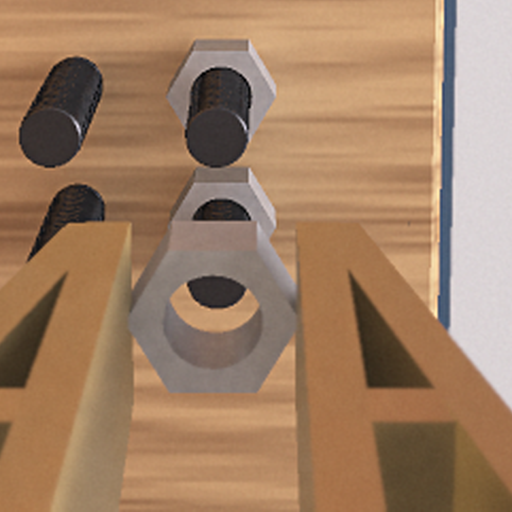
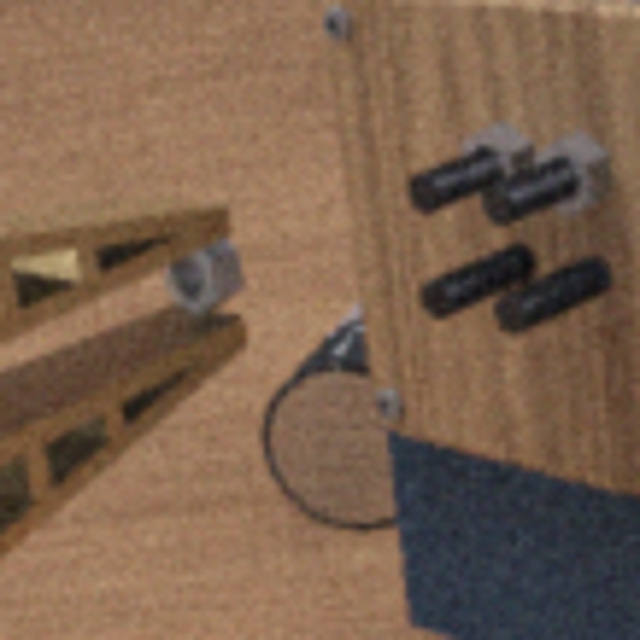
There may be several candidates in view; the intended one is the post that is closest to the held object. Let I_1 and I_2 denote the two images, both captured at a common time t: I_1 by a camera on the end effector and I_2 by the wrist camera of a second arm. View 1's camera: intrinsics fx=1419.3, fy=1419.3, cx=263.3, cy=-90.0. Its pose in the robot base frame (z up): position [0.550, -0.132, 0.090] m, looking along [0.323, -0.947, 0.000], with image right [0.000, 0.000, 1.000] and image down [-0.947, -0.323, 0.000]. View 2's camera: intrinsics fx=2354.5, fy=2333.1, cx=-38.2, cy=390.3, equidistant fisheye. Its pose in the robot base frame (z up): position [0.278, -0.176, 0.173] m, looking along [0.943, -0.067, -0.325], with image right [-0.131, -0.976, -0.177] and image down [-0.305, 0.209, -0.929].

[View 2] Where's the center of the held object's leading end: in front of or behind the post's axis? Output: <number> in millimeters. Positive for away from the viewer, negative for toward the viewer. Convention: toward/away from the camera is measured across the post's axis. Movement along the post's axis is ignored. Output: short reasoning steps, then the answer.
View 2: leading end at (217, 263), post at (421, 194)
View 1: leading end at (215, 288), post at (216, 138)
Let g be the gap along the axis, d the offset away from view 2's camera, and s the offset downward in view 2
s ≈ -1.5 mm
In view 2 it looks 27.0 mm out along the axis: 0.74 g + 0.67 d = 27.0
In view 1 it looks 9.8 mm out along the axis: 0.31 g - 0.84 d + 0.44 s = 9.8
Solving: g = 35.8 mm, d = 0.8 mm
So: +0.8
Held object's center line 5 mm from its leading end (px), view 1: (212, 321)
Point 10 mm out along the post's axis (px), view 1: (212, 174)
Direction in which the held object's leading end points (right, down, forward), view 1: [0.00, -0.16, 0.99]
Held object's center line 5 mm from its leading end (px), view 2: (188, 274)
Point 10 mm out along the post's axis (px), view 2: (369, 215)
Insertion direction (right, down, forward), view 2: [0.80, -0.33, 0.50]
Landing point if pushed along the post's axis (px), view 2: (414, 185)
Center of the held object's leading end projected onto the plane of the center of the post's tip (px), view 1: (228, 125)
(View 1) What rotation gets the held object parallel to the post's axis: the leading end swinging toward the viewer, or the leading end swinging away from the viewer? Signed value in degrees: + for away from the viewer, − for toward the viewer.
+1
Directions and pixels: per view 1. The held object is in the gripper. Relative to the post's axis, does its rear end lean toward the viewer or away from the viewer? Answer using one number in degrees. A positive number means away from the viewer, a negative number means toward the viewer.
+1
